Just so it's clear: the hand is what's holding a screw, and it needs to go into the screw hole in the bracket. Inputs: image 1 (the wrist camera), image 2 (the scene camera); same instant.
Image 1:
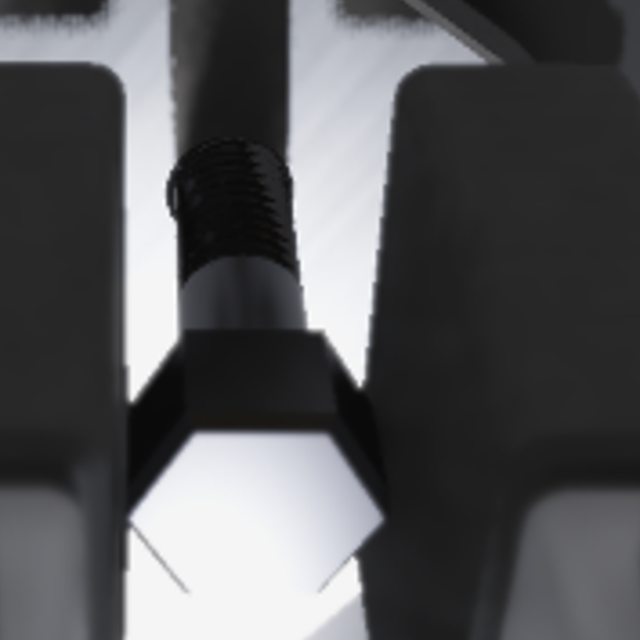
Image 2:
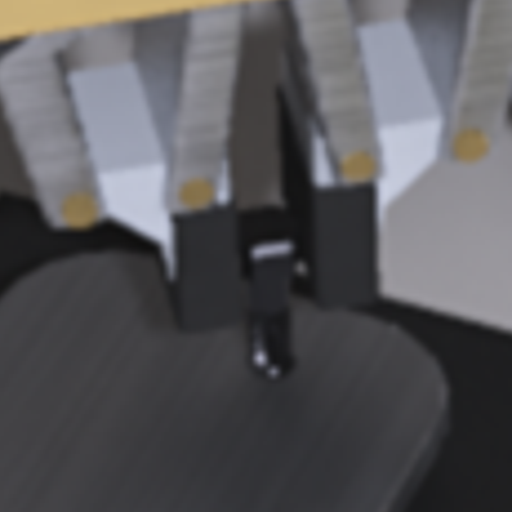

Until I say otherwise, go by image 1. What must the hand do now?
Move the screw 0.6 mm away from the viewer. Then guide it straight in.
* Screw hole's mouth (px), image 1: (229, 193)
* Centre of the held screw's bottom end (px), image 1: (231, 185)
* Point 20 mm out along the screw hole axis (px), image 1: (249, 453)
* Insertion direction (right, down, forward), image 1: [0.00, -0.57, 0.82]
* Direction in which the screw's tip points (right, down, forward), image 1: [0.00, -0.57, 0.82]
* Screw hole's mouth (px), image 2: (271, 362)
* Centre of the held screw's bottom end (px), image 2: (270, 358)
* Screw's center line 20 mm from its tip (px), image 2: (265, 249)
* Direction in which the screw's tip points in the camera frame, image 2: [-0.01, 0.72, 0.70]
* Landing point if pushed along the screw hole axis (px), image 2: (270, 359)
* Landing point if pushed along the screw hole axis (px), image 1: (231, 183)
